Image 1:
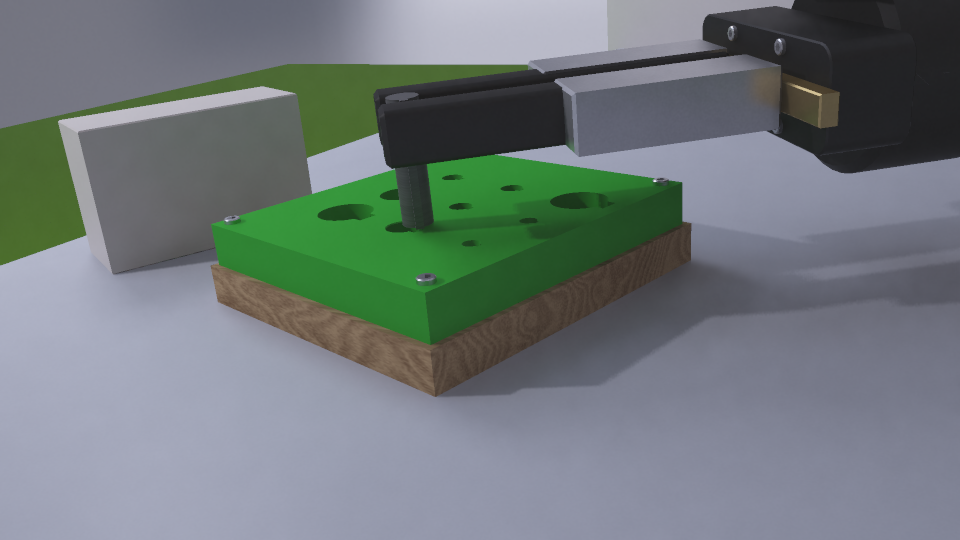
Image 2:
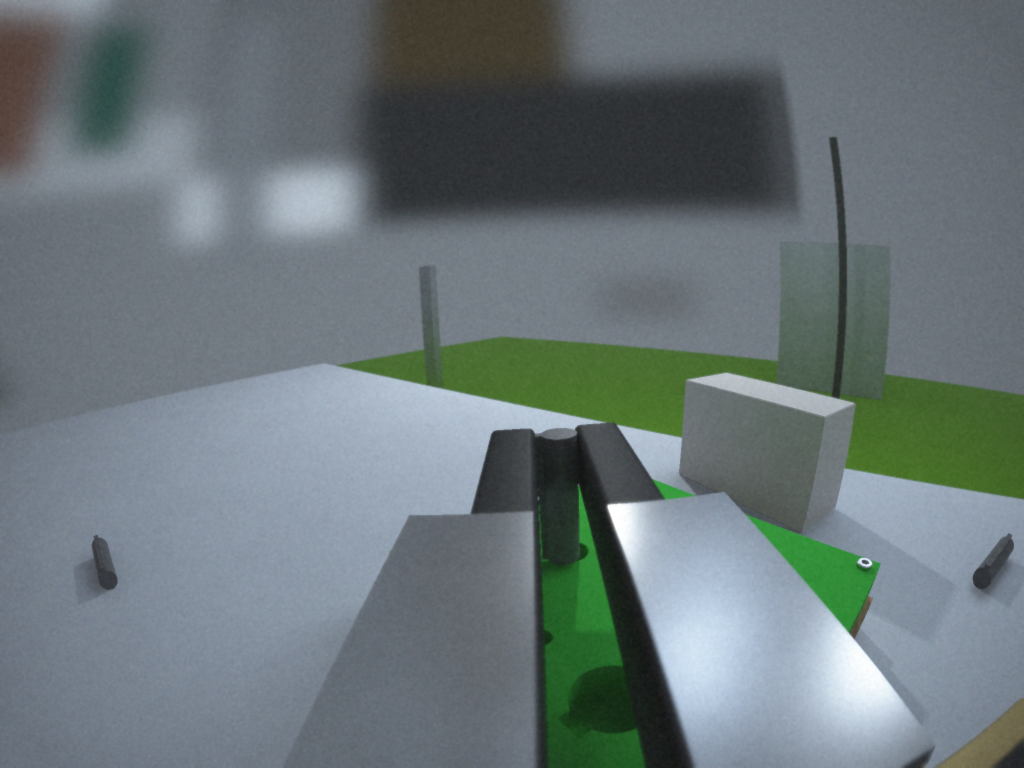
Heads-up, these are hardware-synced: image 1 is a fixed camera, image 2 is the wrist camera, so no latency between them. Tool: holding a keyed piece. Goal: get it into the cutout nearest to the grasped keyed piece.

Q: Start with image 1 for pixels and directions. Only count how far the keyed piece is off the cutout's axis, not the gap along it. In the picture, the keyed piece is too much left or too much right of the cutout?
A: Too much right
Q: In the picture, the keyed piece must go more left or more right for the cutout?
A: More left
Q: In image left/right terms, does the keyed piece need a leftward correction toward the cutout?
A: Yes
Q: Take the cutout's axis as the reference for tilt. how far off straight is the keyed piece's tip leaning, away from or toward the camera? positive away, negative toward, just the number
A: +2°
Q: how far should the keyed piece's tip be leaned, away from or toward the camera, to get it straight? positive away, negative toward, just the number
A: -2°
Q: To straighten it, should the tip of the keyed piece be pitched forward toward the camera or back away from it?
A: The tip should be pitched forward toward the camera.
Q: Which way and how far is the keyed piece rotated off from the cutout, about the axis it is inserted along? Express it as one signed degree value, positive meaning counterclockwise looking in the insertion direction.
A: -36°
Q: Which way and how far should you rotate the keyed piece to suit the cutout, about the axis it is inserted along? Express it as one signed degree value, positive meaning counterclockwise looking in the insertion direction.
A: +36°
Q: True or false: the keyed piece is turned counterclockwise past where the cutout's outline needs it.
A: False
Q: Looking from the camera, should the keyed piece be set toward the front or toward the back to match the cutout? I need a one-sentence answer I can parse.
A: It should be set toward the back.
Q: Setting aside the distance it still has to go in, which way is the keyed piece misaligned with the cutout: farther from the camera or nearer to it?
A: Nearer
